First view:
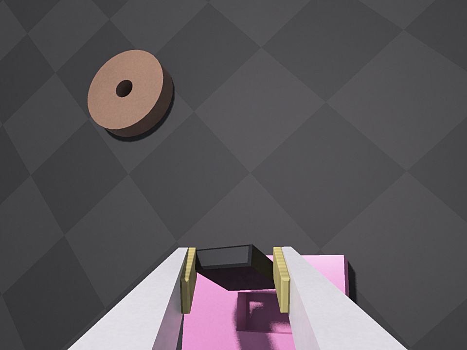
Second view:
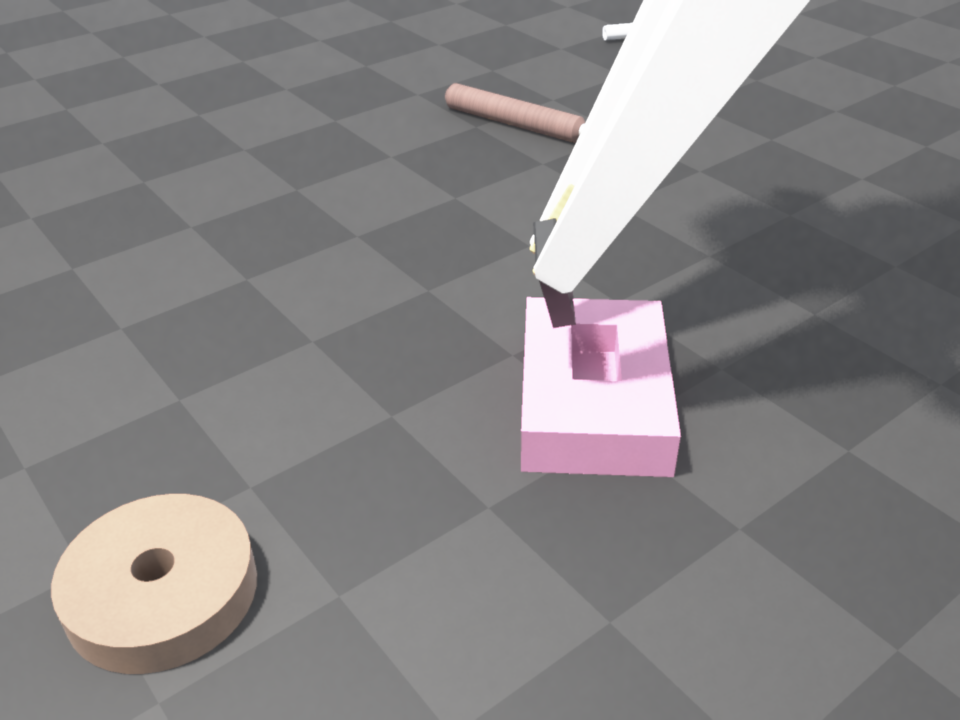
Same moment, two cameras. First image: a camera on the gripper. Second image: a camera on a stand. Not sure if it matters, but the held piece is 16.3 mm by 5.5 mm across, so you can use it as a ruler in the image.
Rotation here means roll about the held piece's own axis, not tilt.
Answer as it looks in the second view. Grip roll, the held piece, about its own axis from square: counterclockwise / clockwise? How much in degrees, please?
7 degrees clockwise

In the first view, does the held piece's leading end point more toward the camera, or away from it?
Away

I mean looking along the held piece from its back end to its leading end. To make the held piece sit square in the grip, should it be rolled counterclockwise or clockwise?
Counterclockwise

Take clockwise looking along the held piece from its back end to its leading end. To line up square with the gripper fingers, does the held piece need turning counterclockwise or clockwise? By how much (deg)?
7 degrees counterclockwise
